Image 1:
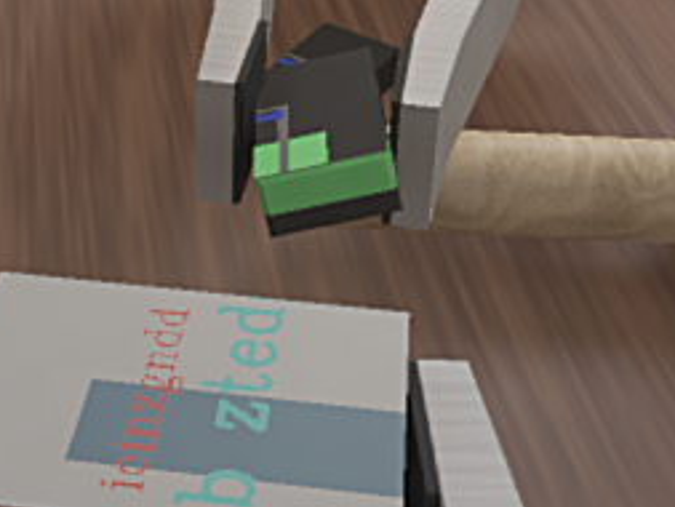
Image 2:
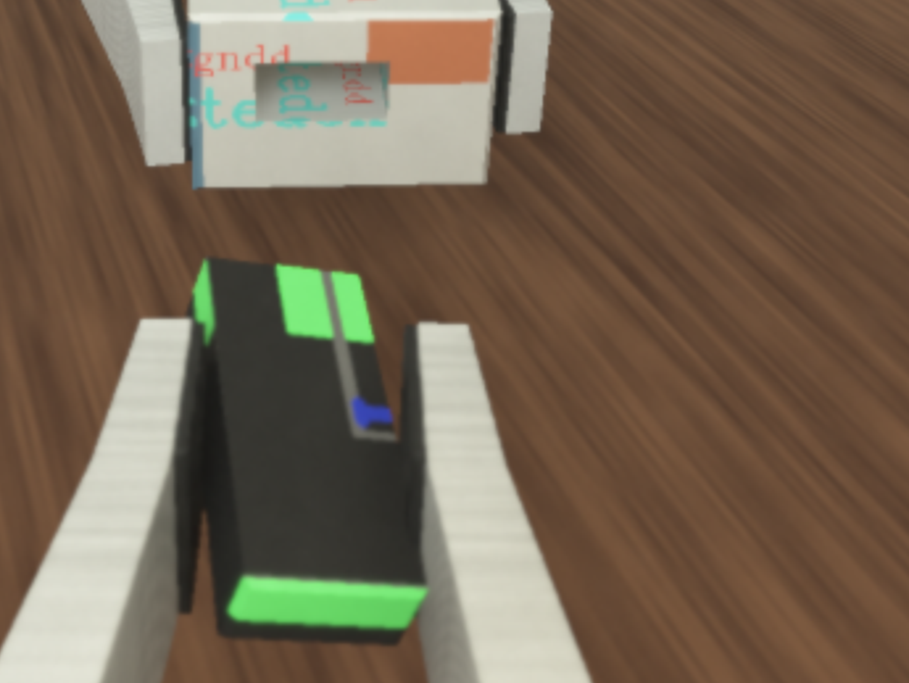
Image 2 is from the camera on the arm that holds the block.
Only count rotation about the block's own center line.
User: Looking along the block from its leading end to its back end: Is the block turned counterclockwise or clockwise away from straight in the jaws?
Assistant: Counterclockwise
